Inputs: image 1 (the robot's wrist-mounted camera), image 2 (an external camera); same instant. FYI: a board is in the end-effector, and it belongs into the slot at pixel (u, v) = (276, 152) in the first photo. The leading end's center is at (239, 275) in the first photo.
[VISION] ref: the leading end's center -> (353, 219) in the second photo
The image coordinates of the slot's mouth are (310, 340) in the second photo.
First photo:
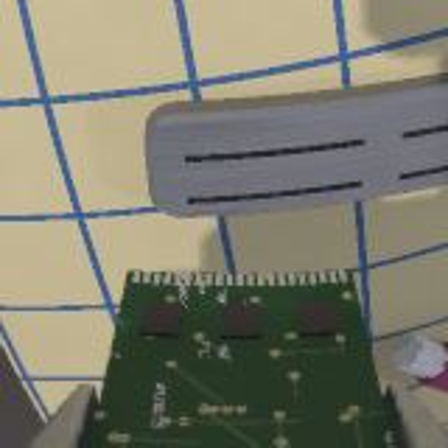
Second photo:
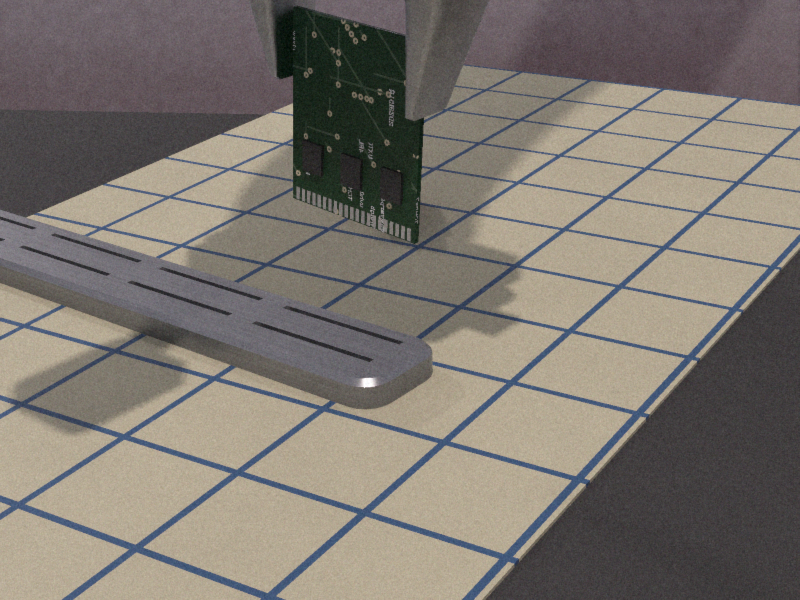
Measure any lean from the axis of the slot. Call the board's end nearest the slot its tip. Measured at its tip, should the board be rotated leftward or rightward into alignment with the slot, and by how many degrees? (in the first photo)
Leftward, 4.7°
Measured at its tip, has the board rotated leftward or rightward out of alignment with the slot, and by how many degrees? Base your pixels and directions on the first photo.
Rightward, 4.7°
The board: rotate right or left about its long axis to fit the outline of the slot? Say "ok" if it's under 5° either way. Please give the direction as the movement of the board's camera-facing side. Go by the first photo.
ok
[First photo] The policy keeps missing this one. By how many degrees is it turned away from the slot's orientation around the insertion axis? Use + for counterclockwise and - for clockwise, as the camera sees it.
-2.1°
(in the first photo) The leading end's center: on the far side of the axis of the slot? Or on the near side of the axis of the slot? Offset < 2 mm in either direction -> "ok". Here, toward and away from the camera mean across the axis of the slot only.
far side
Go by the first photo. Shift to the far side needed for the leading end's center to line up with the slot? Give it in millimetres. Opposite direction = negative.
-5
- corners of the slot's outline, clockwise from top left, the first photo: (184, 156), (364, 138), (364, 145), (184, 162)
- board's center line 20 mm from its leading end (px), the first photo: (240, 346)
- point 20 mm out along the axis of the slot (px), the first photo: (289, 198)
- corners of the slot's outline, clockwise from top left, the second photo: (251, 323), (256, 321), (374, 359), (369, 362)
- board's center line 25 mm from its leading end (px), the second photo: (355, 132)
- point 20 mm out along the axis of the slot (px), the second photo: (306, 275)
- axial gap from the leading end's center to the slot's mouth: 37 mm
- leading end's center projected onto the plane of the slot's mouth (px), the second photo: (359, 343)
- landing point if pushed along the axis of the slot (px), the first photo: (225, 178)
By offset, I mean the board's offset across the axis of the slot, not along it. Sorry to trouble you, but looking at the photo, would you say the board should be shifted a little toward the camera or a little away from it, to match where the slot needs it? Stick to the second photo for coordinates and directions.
away
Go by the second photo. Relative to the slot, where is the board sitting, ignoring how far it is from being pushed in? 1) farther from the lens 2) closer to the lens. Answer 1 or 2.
2
